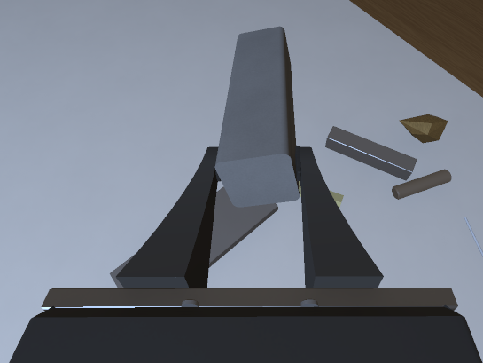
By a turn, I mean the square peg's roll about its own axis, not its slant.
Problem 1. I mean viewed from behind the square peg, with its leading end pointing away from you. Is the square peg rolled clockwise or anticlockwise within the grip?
anticlockwise
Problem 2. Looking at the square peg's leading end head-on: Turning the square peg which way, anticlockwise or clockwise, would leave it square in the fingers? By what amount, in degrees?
11.1° anticlockwise
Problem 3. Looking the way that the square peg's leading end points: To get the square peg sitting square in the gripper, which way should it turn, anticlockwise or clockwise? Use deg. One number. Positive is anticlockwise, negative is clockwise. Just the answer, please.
-11.1
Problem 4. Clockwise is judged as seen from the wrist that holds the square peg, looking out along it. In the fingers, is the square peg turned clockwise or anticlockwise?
anticlockwise
